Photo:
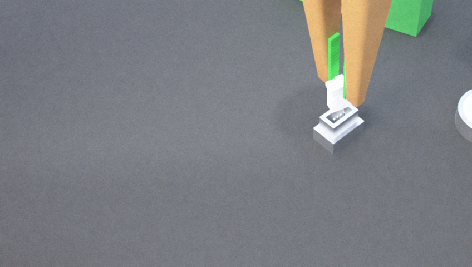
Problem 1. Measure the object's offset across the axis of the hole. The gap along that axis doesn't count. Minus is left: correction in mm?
-1.0 mm
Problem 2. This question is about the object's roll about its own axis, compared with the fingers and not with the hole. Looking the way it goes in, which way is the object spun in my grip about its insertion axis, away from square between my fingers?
Clockwise
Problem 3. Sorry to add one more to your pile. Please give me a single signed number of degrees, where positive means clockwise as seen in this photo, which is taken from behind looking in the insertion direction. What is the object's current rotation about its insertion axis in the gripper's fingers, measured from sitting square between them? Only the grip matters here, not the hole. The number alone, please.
19
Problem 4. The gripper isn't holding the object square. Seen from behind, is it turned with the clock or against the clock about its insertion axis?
It's turned with the clock.
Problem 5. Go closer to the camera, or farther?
Farther.
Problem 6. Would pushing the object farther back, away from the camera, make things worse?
No
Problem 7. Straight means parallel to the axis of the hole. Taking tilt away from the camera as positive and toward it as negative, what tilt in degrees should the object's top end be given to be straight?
+7°
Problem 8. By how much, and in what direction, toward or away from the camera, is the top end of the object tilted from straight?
7° toward the camera
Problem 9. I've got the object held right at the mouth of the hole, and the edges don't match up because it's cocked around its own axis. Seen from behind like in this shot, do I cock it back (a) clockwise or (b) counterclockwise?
b
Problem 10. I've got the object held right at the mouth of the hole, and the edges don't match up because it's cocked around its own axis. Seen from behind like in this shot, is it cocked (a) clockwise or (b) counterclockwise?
a
